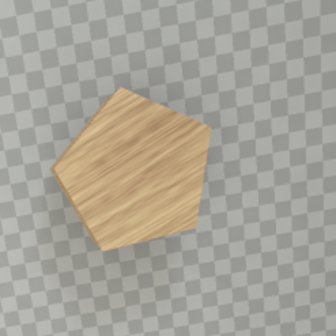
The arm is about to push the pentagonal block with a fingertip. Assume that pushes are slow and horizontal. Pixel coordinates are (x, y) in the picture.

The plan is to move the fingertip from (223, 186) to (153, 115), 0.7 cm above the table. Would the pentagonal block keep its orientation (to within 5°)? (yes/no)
no
